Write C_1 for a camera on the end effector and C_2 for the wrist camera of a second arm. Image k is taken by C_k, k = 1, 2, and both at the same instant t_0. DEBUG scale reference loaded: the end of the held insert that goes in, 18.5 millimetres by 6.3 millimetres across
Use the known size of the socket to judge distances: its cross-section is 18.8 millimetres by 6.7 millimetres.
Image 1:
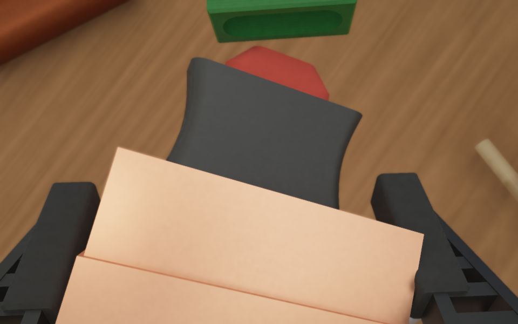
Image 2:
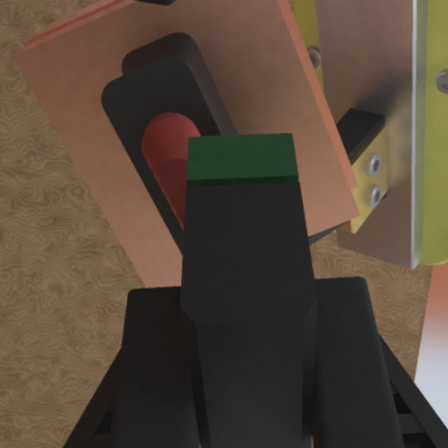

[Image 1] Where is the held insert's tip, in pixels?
(283, 59)

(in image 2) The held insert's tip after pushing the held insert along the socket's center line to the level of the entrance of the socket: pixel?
(192, 224)

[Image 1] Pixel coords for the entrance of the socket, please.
(282, 24)

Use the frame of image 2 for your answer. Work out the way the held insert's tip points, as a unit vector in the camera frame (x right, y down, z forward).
[0.09, 0.44, -0.89]

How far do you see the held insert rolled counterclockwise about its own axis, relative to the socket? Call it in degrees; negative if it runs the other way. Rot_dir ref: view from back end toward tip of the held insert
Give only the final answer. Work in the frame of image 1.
-20.8

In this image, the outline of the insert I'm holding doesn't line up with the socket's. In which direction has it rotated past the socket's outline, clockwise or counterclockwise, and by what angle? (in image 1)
Clockwise, 20.8°.

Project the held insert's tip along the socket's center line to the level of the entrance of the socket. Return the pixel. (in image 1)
(282, 41)

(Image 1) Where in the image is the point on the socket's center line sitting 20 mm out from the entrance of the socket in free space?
(288, 147)

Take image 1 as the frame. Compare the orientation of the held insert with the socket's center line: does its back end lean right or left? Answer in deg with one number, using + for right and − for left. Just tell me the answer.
-15.8

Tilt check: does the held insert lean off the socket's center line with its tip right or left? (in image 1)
Right

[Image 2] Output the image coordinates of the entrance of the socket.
(245, 221)

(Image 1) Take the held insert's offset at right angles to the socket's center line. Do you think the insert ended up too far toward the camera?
No

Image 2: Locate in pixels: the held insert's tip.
(193, 206)

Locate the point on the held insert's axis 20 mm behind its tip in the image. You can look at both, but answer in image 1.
(254, 173)

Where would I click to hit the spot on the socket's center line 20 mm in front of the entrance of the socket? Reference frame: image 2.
(240, 123)

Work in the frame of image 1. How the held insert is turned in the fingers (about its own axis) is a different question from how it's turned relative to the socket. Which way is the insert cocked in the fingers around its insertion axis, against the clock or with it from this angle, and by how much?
With the clock, 14.0°

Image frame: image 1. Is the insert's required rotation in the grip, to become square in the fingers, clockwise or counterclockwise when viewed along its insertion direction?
Counterclockwise

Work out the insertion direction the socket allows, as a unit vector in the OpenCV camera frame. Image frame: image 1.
[-0.03, -0.98, 0.22]

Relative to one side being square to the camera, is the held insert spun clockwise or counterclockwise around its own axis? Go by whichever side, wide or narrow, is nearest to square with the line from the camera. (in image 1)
Clockwise
